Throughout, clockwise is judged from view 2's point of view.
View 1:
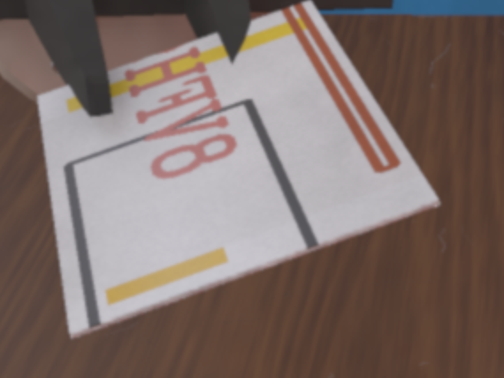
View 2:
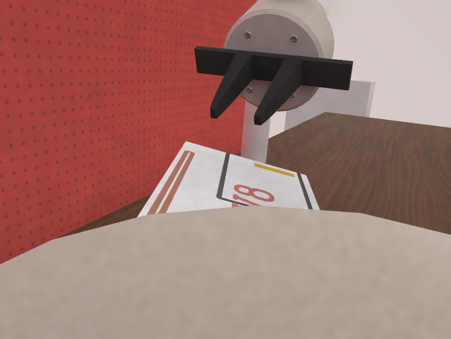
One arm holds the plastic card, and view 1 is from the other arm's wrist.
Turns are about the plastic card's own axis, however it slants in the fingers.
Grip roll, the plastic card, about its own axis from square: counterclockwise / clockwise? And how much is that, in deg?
17 degrees clockwise

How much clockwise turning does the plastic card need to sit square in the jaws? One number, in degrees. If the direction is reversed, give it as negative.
-17
